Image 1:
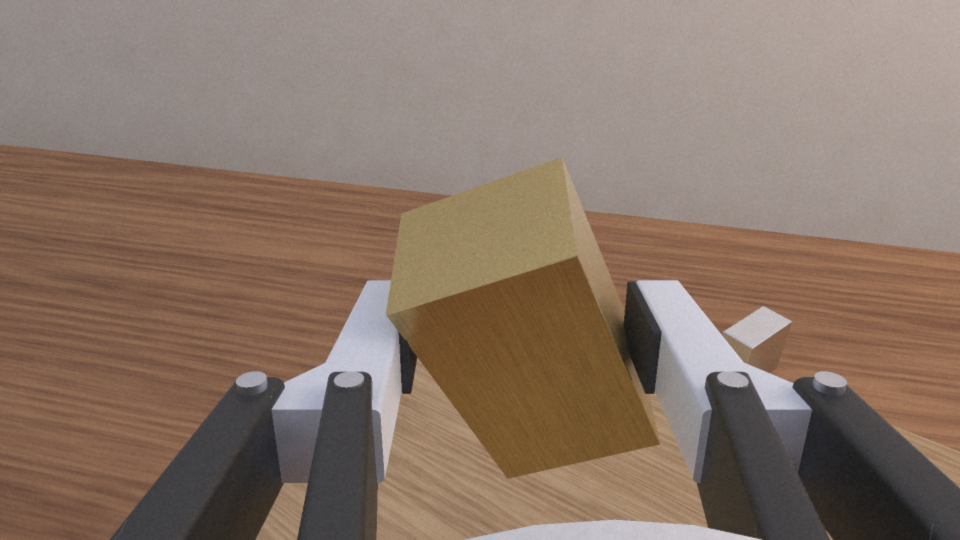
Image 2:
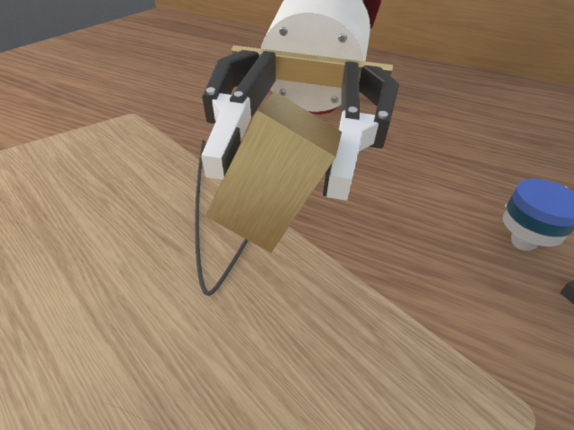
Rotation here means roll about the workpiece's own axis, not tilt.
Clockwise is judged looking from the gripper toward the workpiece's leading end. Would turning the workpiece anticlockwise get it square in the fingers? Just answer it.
No
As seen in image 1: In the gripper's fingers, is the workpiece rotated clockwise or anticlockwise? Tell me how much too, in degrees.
23 degrees anticlockwise
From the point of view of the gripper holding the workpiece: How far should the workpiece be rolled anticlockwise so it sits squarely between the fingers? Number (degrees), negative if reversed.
-23
